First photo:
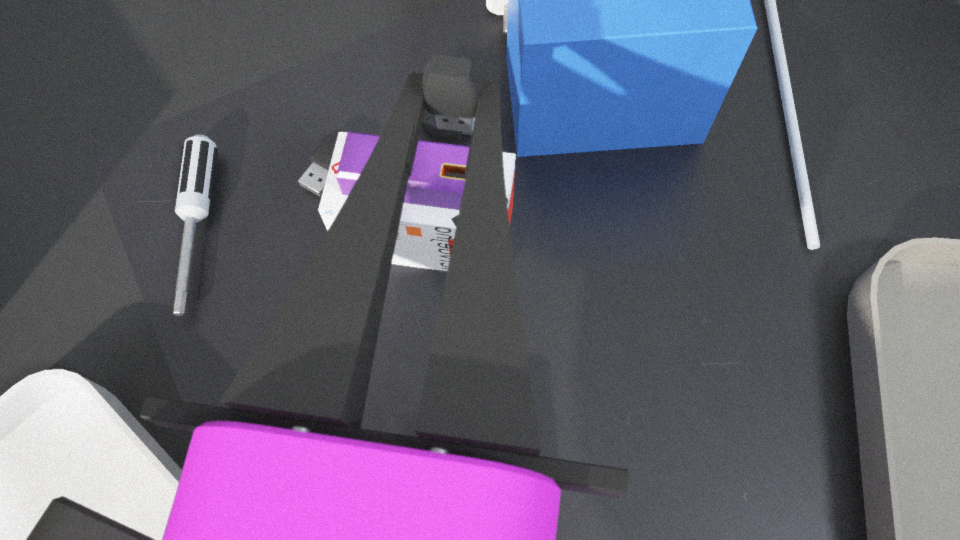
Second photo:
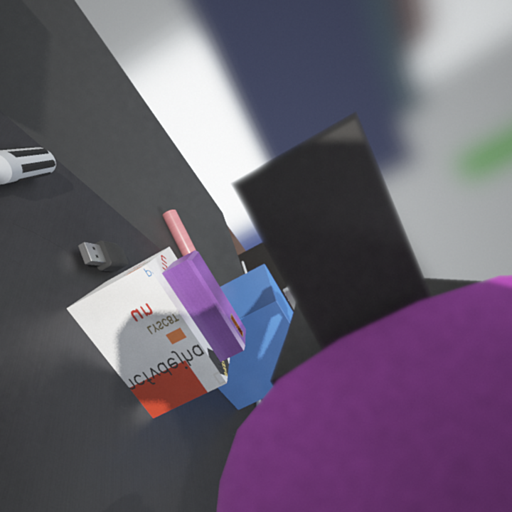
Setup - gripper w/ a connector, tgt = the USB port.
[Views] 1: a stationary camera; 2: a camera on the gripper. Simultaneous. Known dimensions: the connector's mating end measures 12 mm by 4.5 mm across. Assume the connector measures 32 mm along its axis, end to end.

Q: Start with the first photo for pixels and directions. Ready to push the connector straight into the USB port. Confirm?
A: Yes. It's lined up and straight, so guide it straight in.
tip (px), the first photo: [455, 125]
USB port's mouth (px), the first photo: [458, 172]
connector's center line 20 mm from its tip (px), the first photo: [452, 89]
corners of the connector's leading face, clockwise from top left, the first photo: [439, 117], [473, 121], [471, 132], [436, 128]
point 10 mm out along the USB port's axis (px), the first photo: [457, 158]
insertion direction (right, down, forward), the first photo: [0.02, 0.39, 0.92]
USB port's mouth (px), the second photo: [236, 325]
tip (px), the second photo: [288, 299]
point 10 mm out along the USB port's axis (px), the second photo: [252, 317]
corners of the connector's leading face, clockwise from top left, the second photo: [282, 289], [292, 307], [293, 310], [283, 292]
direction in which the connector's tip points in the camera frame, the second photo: [-0.88, 0.47, 0.11]
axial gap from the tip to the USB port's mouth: 31.8 mm
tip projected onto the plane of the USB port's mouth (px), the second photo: [237, 325]
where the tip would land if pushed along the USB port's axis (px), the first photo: [459, 172]
